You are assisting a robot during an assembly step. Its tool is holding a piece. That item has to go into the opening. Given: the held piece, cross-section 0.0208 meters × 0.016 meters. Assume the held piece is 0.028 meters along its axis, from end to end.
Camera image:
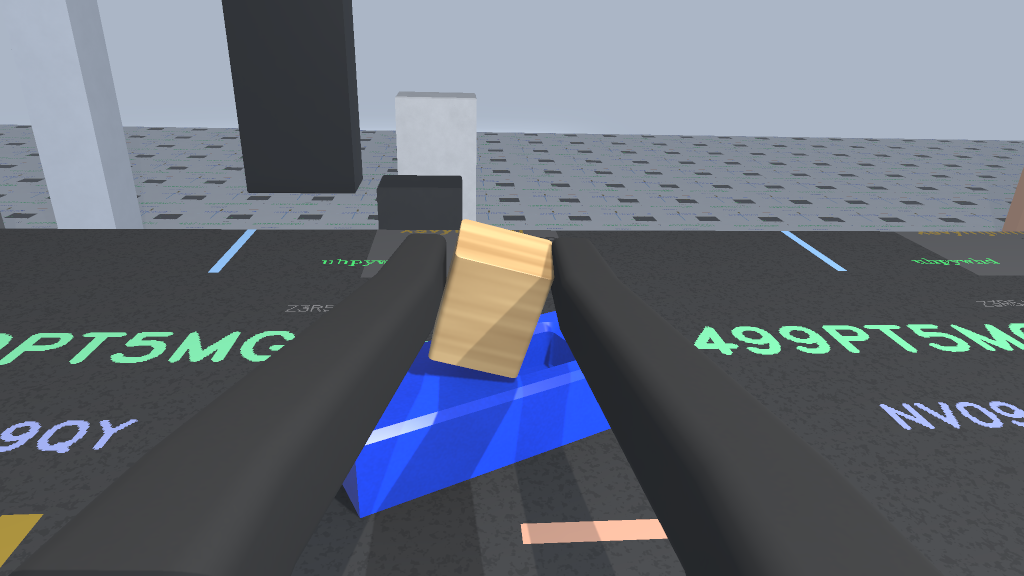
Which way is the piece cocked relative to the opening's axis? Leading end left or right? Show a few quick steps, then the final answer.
Leading end at x=475, y=346
20 mm back along its center line: x=496, y=278
If it were straight, that would be at x=476, y=267
The difference has a component of 21.7 px right
At about 4.54 px/mm, that's 21.7 / 4.54 = 4.8 mm
Its top leans asin(4.8 / 20) = 14° that way, so its leading end points left
So: left
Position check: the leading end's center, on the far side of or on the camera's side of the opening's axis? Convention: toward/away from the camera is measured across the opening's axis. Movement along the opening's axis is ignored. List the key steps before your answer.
Leading end at x=475, y=346, opening at x=534, y=346
Gap along the axis ≈ 6.0 mm
Pushed straight in, it lands at x=475, y=369
Its miss has a component of 24.3 px towards the camera
Scale that way ≈ 2.0 px/mm
Offset = 24.3 / 2.0 = 12.2 mm
So: camera's side
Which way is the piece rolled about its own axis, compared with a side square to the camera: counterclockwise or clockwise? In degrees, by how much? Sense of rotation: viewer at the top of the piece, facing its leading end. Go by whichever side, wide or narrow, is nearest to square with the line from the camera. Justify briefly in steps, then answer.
Across its leading end, its midline runs from x=432, y=337 to x=518, y=356
Square to the camera, that would run from x=433, y=333 to x=517, y=360
So it's rolled about 7° counterclockwise
So: counterclockwise, 7 degrees
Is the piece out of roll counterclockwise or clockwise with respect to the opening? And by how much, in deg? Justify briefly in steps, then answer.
Across its leading end, its midline runs from x=432, y=337 to x=518, y=356
Matched to the opening, that would run from x=435, y=353 to x=512, y=341
So it's rolled about 31° clockwise
So: clockwise, 31 degrees
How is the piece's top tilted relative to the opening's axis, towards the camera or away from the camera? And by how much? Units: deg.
towards, 11 degrees
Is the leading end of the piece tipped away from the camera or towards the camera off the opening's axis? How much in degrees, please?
away, 11 degrees
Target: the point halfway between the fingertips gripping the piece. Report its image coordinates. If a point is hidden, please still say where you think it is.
x=498, y=262
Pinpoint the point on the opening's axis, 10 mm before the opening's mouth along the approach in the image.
x=535, y=311
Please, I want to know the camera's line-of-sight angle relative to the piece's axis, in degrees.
51 degrees
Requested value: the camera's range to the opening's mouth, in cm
16.7 cm
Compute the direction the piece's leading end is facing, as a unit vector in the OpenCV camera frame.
[-0.27, 0.79, 0.55]
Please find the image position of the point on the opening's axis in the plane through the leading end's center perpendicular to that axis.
x=535, y=325
